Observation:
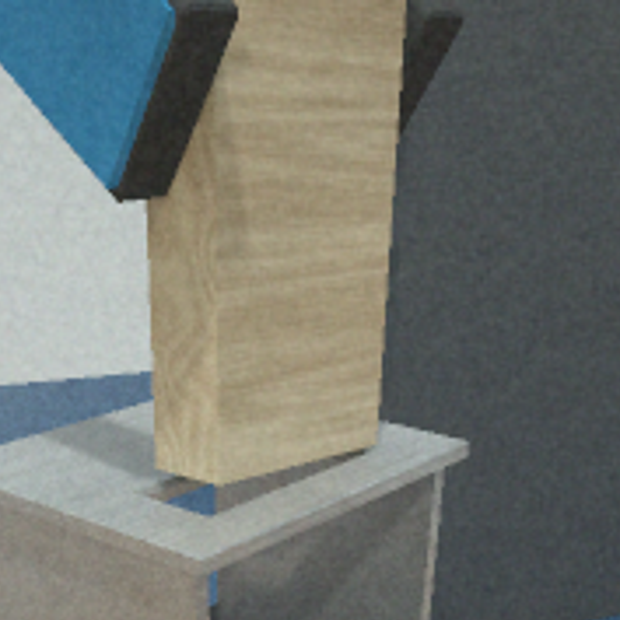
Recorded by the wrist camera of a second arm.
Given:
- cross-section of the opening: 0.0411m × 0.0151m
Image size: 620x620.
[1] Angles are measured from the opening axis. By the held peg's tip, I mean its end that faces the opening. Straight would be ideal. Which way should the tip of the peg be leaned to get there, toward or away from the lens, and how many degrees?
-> Away from the lens, 4°

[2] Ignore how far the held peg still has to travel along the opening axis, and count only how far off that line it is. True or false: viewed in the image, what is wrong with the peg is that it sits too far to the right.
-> True

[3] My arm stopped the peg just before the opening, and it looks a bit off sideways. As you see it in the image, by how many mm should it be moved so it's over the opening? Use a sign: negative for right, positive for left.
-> +2.3 mm

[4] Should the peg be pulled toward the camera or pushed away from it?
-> pulled
